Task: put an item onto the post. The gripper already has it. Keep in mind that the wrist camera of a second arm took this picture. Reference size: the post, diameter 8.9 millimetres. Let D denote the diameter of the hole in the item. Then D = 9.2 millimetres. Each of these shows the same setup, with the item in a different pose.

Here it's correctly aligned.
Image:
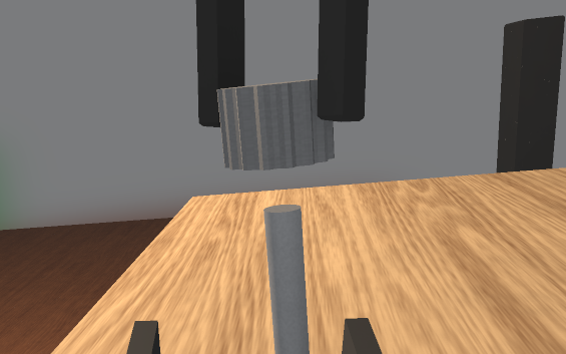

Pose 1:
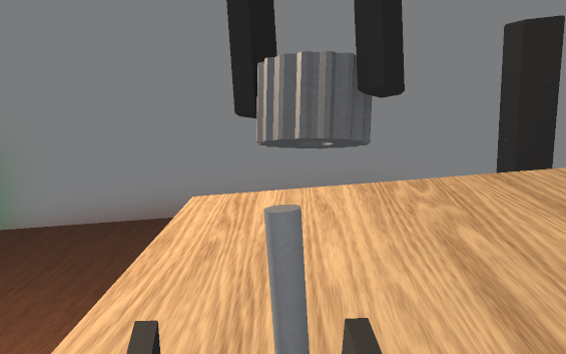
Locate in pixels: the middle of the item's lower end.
[312, 143]
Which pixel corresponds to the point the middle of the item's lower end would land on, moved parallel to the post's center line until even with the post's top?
[315, 206]
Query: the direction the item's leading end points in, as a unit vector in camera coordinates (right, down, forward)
[-0.01, 0.99, 0.16]

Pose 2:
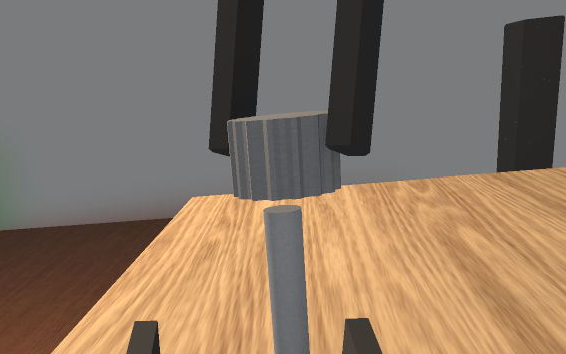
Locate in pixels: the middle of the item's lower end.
[286, 190]
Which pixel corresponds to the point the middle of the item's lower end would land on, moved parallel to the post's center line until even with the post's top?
[287, 206]
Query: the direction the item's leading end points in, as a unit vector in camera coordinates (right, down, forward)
[0.09, 0.94, 0.33]
